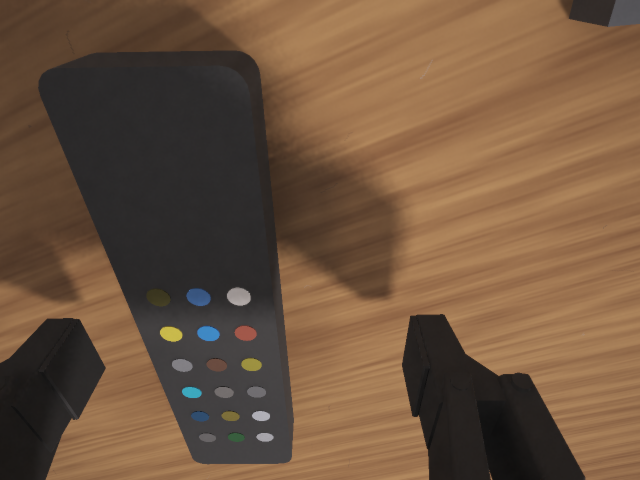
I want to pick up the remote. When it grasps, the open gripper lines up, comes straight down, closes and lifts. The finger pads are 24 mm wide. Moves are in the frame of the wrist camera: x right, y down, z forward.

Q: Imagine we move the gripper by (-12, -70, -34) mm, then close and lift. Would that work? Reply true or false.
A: true

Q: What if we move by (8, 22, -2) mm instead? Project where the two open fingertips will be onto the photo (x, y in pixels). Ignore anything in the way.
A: (115, 415) and (432, 412)

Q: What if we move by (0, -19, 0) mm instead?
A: (94, 284) and (405, 280)

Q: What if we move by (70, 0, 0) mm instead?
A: (313, 344) and (625, 340)

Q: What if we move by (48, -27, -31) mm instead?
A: (217, 265) and (632, 260)
